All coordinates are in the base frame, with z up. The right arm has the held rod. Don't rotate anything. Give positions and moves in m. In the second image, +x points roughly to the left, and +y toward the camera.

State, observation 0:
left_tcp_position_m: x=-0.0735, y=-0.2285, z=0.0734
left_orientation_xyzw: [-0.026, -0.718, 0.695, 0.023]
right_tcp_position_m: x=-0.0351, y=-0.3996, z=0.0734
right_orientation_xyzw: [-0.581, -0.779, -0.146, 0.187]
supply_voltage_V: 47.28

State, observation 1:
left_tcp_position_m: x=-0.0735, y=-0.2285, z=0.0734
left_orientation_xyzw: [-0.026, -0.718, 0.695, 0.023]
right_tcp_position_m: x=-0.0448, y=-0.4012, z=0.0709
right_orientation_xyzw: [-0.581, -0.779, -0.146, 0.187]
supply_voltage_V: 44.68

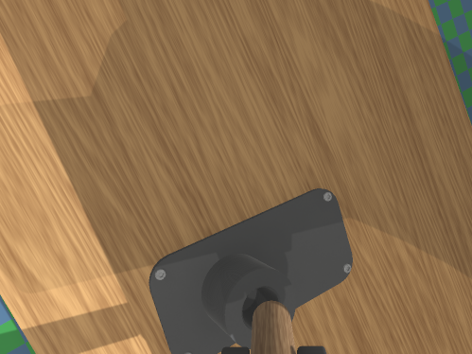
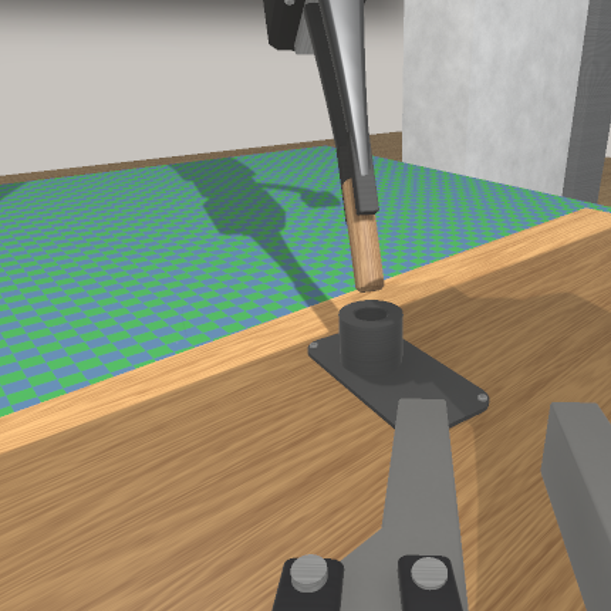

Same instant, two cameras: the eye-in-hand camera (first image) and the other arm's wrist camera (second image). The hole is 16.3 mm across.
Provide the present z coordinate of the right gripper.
0.0709
